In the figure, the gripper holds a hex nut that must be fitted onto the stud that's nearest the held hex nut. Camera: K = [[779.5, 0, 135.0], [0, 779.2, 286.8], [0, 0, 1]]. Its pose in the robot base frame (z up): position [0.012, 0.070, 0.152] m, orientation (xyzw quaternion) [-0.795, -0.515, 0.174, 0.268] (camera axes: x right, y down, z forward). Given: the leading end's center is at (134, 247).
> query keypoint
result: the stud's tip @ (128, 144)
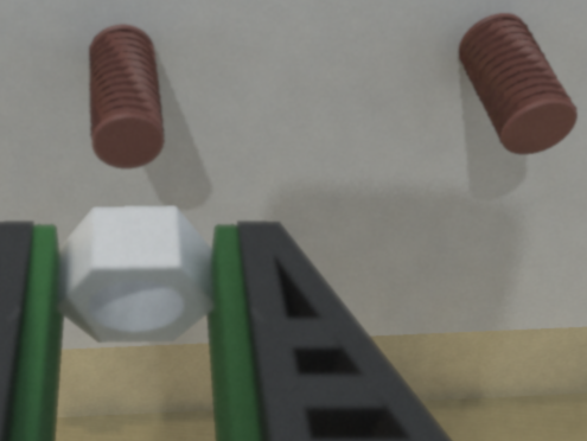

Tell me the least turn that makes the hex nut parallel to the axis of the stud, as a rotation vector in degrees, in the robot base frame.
[-1, -4, 2]
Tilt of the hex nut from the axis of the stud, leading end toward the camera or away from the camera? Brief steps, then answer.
If it were straight, the hex nut would be seen about 50° from end-on
It's seen about 54° from end-on
Its tail end leans 54 - 50 = 4° away from the camera, so its leading end points toward the camera
Final answer: toward
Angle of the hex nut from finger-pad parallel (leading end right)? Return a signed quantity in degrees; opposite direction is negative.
-1
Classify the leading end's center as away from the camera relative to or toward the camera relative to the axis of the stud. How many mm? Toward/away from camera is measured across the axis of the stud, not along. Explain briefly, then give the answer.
Leading end at (134, 247), stud at (128, 144)
Gap along the axis ≈ 13.4 mm
Pushed straight on, it lands at (128, 151)
Its miss has a component of 7.2 px away from the camera
Scale that way ≈ 7.05 px/mm
Offset = 7.2 / 7.05 = 1.0 mm
Final answer: away, 1.0 mm
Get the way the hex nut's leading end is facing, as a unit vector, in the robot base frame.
[-0.92, 0.39, 0.07]
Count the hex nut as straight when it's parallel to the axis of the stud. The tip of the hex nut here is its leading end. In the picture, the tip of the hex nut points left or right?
right
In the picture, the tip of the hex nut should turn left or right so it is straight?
left
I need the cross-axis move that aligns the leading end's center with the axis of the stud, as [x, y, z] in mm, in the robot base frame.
[0.0, 0.0, 1.0]
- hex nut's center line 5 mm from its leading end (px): (135, 290)
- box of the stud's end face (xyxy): [91, 115, 164, 170]
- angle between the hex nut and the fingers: 5°
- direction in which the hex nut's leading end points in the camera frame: [-0.02, -0.84, 0.55]
